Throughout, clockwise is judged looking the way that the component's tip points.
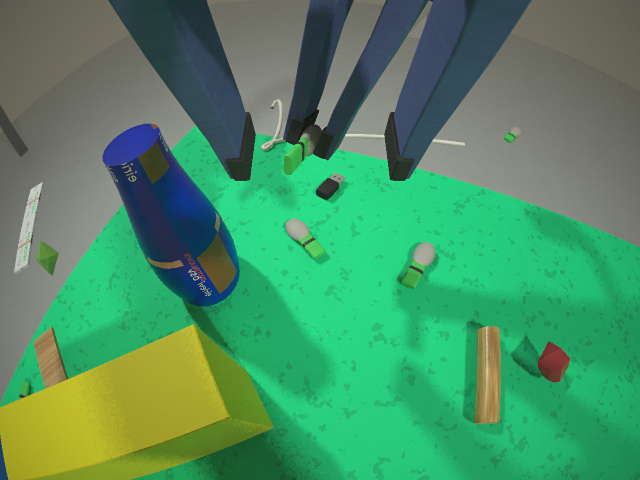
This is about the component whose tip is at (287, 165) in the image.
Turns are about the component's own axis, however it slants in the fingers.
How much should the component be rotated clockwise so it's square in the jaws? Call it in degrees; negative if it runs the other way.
-15

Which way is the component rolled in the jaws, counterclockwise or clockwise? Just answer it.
clockwise

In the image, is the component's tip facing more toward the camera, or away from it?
toward
